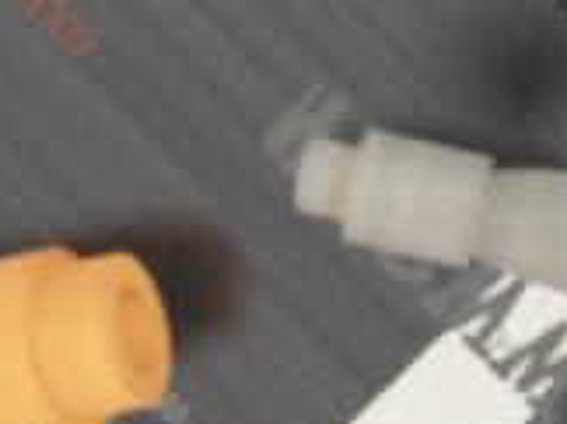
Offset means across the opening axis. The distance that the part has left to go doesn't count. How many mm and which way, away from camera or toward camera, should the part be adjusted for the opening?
3 mm toward the camera.
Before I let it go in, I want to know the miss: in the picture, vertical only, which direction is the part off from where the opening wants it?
Up
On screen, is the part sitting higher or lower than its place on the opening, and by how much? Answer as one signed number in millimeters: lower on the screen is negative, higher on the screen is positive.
+13 mm
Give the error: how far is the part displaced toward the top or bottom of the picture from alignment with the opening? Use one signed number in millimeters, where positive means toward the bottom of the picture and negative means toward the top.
-13 mm
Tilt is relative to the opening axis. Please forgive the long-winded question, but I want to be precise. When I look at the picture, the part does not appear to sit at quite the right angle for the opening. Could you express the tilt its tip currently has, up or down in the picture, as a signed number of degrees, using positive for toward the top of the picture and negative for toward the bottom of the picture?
+24.6°
